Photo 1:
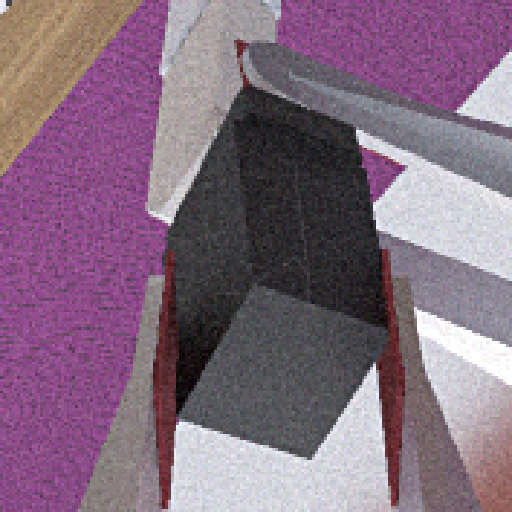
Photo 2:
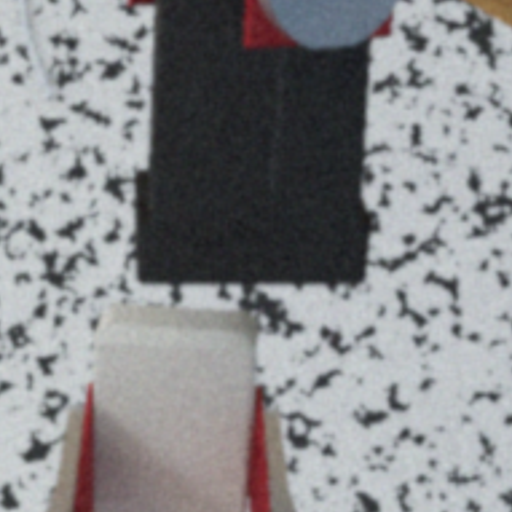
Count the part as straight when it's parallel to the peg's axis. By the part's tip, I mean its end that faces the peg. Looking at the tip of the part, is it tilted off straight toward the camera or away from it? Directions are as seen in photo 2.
Away
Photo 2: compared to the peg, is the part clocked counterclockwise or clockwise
counterclockwise
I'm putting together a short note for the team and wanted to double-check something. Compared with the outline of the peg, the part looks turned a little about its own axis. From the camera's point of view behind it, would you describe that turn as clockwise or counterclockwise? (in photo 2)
Counterclockwise
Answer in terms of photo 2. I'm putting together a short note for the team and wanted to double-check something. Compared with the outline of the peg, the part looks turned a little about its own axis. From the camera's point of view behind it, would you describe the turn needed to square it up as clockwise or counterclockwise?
Clockwise
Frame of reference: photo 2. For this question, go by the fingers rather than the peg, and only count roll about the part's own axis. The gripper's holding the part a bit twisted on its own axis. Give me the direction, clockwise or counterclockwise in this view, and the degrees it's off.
Clockwise, 26°
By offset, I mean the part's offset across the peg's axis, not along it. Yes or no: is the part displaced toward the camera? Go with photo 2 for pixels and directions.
Yes
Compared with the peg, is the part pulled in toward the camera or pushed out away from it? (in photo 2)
Pulled in
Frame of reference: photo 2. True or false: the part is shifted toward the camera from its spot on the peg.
True
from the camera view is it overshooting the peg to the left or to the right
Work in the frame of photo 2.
to the right
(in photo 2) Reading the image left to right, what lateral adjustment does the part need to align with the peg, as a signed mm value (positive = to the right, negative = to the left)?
-9.0 mm
